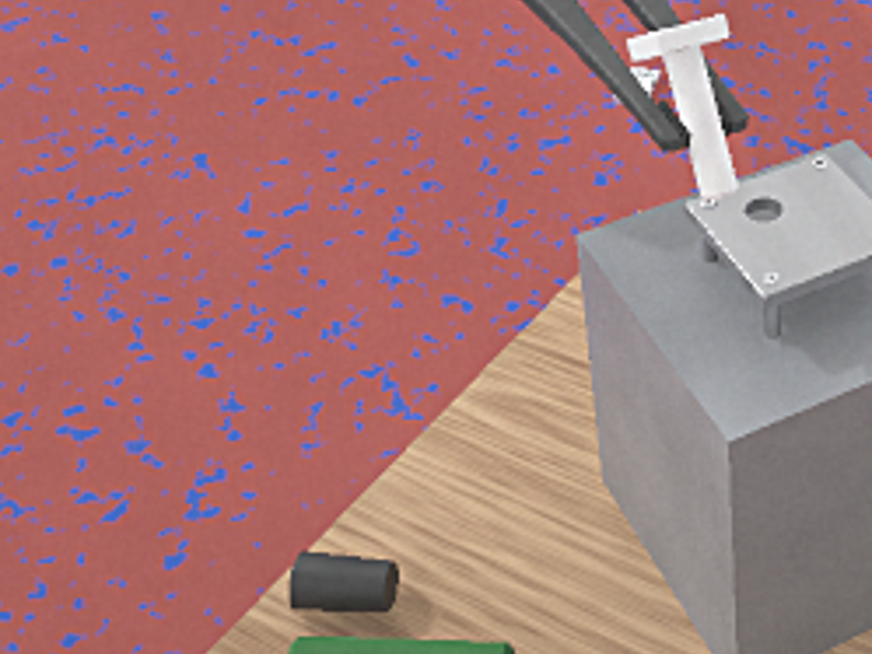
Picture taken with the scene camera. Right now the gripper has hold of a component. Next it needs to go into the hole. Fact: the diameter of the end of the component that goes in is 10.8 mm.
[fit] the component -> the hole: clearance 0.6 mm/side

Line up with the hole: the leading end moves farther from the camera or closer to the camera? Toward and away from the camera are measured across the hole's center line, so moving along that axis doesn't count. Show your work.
Leading end at [720, 196], hole at [763, 209]
Gap along the axis ≈ 27.3 mm
Pushed straight in, it lands at [723, 269]
Its miss has a component of 58.4 px closer to the camera
Scale that way ≈ 2.12 px/mm
Offset = 58.4 / 2.12 = 27.5 mm
So: Farther
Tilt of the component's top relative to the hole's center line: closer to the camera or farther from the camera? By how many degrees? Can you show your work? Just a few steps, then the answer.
If it were straight, the component would be seen about 52° from end-on
It's seen about 84° from end-on
Its top leans 84 - 52 = 32° farther from the camera, so its leading end points closer to the camera
So: 32° farther
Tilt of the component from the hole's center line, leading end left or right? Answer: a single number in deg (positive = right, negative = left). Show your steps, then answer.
Leading end at [720, 196]
30 mm back along its center line: [693, 94]
If it were straight, that would be at [717, 110]
The difference has a component of 25.0 px left
At about 3.6 px/mm, that's 25.0 / 3.6 = 6.9 mm
Its top leans asin(6.9 / 30) = 13° that way, so its leading end points right
So: 13
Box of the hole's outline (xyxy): [744, 197, 782, 221]
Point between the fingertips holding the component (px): [708, 135]
